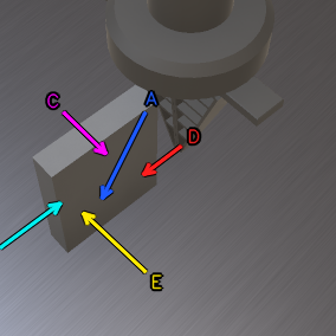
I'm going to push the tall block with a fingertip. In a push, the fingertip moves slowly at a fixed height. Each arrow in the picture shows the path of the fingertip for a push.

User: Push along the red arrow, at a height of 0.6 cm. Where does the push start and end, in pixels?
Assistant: From [180, 146] to [144, 174]

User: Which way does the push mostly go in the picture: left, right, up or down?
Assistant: left

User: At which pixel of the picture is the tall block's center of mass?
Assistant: [100, 172]

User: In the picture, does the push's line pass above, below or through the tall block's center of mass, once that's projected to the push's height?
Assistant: Through it

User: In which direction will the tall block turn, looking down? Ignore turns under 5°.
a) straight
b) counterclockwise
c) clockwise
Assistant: a
